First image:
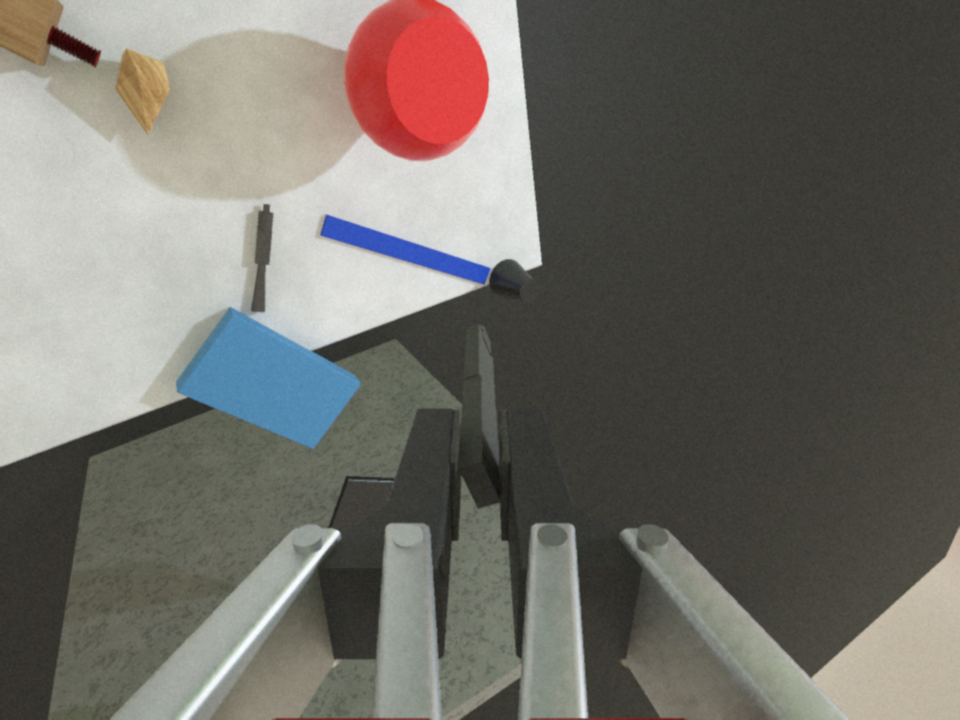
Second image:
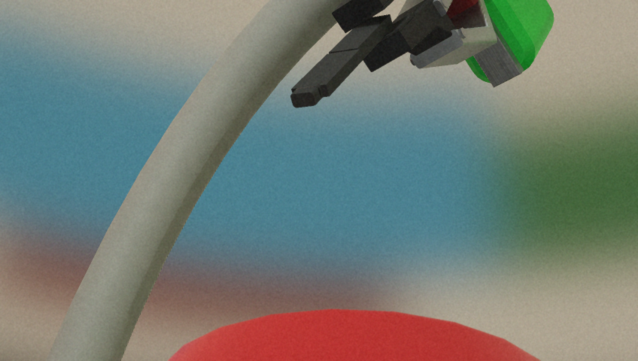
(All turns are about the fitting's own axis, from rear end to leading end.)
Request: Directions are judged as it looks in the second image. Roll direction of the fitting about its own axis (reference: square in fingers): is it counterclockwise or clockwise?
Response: Clockwise

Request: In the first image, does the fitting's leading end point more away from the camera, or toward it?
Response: Away

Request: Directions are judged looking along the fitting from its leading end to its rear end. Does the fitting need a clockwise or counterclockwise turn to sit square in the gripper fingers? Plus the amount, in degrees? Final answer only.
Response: Counterclockwise, 21 deg

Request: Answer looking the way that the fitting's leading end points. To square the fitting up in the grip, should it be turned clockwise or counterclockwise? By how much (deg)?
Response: Clockwise, 21 deg

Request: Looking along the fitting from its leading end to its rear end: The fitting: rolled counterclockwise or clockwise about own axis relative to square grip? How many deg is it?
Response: Clockwise, 21 deg
